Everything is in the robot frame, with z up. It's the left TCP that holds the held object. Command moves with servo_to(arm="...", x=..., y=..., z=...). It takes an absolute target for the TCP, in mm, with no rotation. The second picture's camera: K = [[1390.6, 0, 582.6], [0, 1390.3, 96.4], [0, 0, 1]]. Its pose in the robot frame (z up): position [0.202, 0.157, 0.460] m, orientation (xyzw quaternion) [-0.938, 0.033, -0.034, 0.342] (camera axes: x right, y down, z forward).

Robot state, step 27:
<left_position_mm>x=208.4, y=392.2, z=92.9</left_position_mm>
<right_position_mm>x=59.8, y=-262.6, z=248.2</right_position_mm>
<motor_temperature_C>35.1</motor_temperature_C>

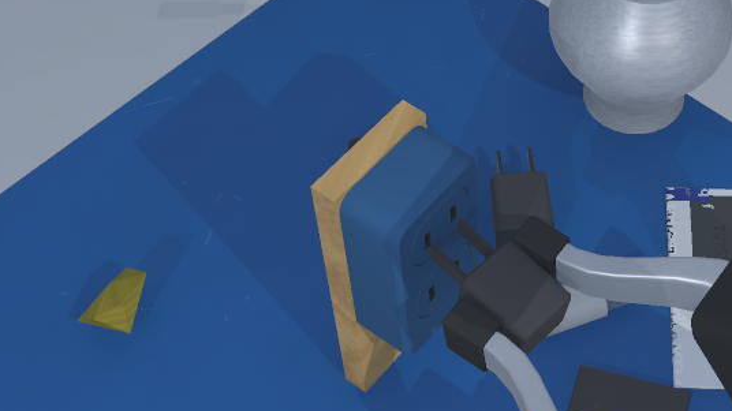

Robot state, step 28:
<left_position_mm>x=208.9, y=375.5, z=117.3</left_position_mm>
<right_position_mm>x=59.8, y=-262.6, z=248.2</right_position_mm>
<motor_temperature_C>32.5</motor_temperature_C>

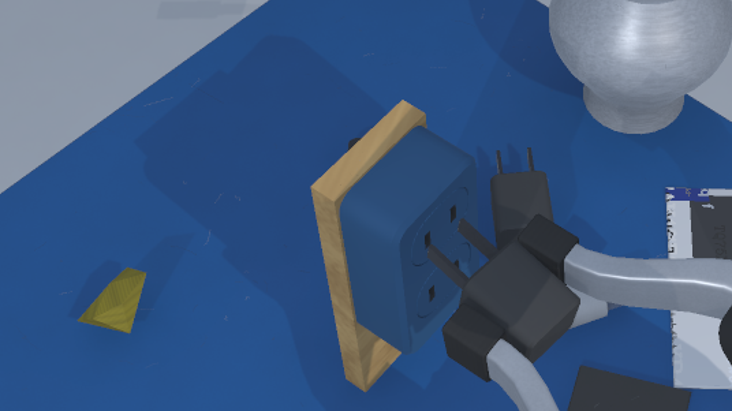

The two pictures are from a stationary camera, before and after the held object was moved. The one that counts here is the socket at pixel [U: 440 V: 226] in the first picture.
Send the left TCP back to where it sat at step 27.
servo_to(arm="left", x=208.4, y=392.2, z=92.9)
